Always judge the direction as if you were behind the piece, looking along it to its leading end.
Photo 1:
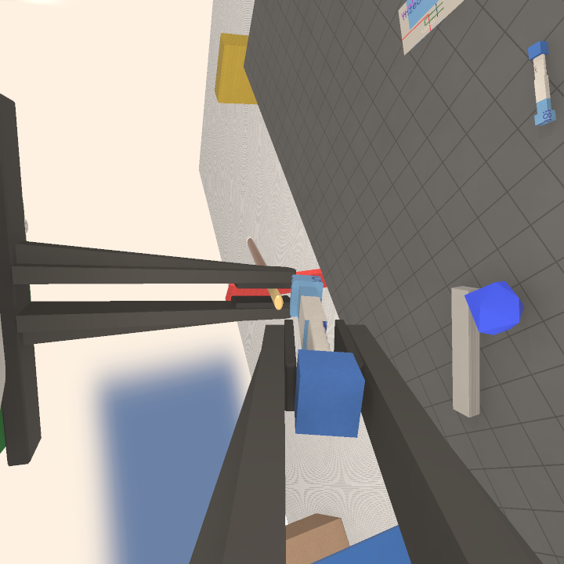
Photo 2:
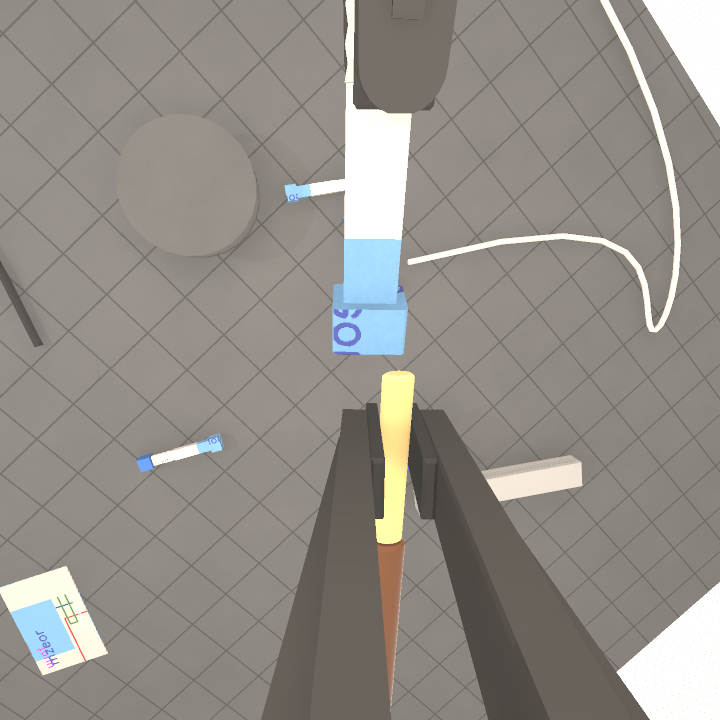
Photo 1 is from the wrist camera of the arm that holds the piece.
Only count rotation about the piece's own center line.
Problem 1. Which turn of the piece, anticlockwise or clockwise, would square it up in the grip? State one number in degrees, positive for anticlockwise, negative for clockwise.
4
